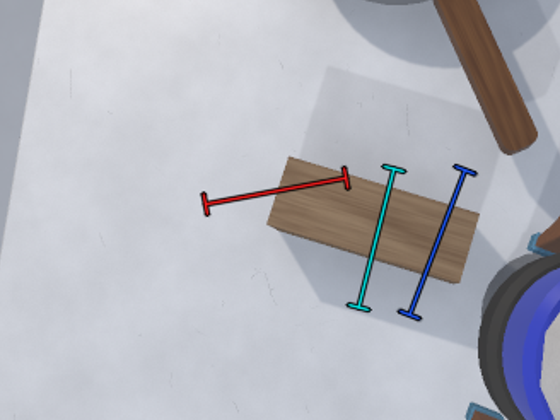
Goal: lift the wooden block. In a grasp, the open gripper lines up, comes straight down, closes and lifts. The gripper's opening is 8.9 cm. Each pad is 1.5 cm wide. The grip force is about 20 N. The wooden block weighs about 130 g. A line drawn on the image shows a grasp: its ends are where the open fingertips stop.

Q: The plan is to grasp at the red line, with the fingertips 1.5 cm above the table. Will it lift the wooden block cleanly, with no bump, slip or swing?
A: No
